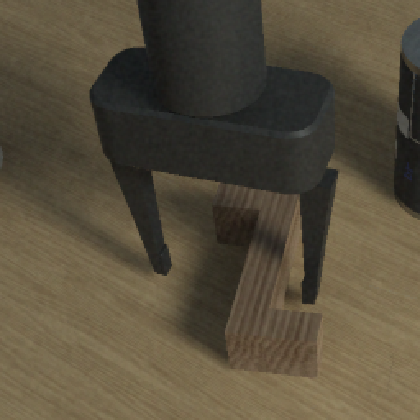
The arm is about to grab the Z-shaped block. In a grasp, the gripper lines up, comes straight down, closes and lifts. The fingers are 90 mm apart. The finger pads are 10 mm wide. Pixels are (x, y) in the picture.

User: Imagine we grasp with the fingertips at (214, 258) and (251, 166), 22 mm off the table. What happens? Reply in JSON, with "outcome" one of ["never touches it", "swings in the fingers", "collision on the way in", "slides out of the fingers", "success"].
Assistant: {"outcome": "success"}
